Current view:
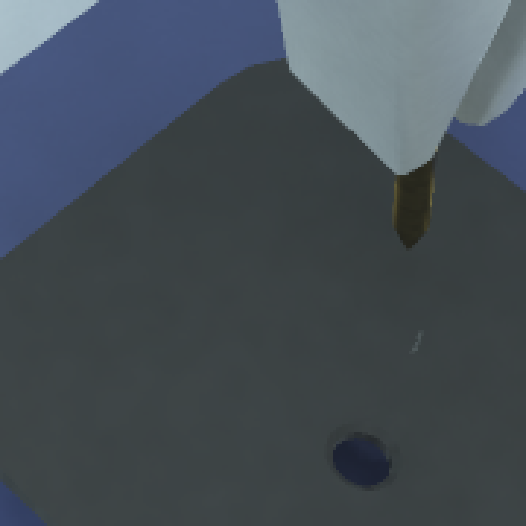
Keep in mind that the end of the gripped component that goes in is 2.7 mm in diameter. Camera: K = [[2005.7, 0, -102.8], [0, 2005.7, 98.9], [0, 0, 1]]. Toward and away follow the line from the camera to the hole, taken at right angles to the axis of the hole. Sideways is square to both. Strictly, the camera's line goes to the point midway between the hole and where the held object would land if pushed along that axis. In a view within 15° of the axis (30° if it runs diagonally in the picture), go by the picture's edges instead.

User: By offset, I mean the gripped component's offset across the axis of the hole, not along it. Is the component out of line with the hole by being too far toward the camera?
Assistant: No
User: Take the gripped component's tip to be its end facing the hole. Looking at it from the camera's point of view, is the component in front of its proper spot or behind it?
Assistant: behind
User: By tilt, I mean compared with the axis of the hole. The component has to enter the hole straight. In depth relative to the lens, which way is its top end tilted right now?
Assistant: Toward the lens
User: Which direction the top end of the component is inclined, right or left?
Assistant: It is inclined to the left.
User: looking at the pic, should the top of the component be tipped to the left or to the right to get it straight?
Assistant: right
